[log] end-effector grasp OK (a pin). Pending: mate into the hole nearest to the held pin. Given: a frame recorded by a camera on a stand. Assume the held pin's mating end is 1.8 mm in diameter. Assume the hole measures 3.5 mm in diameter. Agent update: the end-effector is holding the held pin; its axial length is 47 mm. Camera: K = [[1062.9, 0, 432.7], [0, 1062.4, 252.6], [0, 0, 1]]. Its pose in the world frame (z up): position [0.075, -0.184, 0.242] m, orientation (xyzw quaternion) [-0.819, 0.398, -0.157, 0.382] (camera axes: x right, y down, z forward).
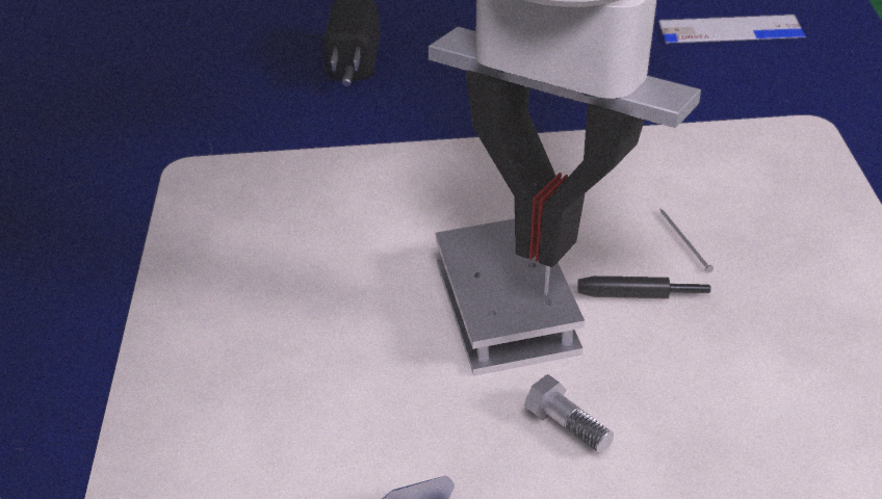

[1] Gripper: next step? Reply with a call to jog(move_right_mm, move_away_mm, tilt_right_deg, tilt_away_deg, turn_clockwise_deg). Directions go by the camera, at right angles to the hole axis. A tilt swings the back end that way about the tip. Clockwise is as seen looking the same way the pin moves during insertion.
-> jog(1.2, -2.0, -2, -6, 0)

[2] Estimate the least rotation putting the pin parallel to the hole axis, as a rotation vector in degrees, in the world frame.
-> [2, -6, 0]

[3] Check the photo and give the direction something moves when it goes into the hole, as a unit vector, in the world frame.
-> [0.00, 0.00, -1.00]

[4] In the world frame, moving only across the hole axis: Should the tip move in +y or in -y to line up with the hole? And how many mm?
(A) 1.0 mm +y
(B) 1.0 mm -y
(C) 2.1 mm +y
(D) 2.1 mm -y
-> D
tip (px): (545,296)
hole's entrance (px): (548,302)
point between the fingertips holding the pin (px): (546,247)
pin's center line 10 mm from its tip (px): (547,277)
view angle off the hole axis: 46°
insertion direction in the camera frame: [0.05, 0.75, 0.66]
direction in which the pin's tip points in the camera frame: [0.00, 0.81, 0.58]
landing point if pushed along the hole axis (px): (545,299)
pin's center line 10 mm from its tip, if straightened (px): (546,278)
